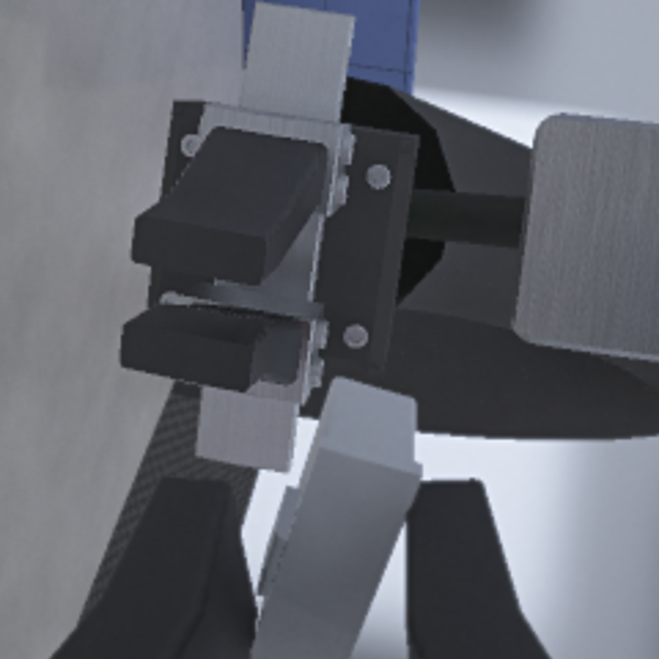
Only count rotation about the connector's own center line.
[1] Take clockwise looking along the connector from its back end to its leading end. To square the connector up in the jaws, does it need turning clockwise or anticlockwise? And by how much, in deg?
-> 20° anticlockwise
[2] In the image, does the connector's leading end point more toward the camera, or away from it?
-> Away
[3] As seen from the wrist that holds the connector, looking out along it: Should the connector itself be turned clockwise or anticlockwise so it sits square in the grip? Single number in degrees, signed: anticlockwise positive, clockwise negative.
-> +20
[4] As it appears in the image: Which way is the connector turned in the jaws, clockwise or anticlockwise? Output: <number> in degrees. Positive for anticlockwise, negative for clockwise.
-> -20
